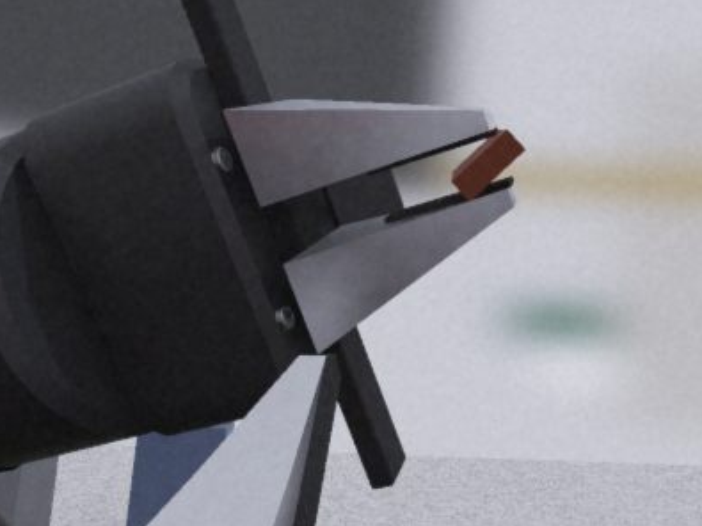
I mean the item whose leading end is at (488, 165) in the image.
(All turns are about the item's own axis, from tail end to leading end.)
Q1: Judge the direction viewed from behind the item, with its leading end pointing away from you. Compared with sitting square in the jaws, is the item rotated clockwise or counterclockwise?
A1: Clockwise

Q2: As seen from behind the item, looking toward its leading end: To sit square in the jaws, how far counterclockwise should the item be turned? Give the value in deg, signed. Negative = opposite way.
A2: 25

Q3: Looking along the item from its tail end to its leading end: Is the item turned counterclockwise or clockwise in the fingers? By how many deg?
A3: 25 degrees clockwise

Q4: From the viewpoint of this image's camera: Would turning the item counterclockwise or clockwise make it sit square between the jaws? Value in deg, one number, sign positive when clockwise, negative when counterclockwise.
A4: 25
